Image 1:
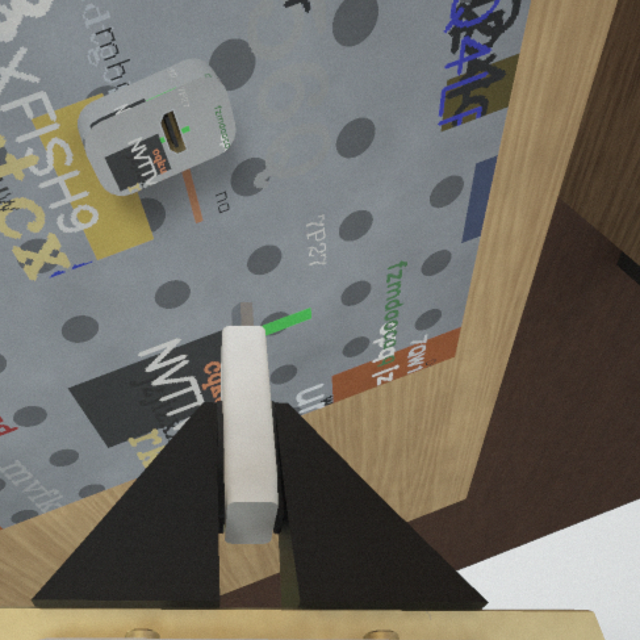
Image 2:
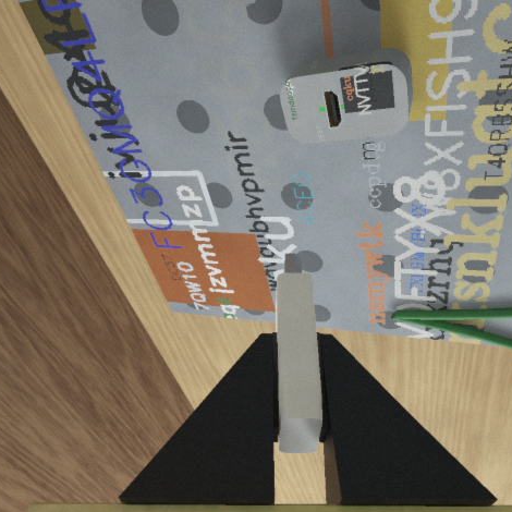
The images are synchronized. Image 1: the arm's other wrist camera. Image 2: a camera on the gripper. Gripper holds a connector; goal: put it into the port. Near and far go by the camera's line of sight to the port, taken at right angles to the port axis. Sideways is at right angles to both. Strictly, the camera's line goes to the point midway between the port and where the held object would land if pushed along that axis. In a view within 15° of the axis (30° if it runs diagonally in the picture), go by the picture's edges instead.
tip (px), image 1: (240, 323)
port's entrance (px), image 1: (172, 133)
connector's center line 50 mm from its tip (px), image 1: (249, 520)
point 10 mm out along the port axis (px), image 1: (180, 149)
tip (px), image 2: (291, 270)
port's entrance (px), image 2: (333, 109)
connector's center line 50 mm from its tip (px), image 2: (299, 433)
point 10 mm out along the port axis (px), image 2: (327, 122)
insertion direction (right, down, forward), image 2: [0.30, -0.74, 0.60]
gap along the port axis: 89.6 mm
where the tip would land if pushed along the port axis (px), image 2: (352, 113)
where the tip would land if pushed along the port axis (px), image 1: (150, 135)
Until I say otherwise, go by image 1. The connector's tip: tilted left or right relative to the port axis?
right
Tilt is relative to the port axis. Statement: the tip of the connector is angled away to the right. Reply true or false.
true
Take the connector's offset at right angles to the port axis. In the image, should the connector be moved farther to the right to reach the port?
Yes
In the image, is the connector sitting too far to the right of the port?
No
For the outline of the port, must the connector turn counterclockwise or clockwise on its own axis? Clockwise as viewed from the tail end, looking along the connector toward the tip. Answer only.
counterclockwise
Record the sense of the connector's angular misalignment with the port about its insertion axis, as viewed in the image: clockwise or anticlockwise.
clockwise
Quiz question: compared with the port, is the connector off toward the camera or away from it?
Toward it
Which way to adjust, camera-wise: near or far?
Far.
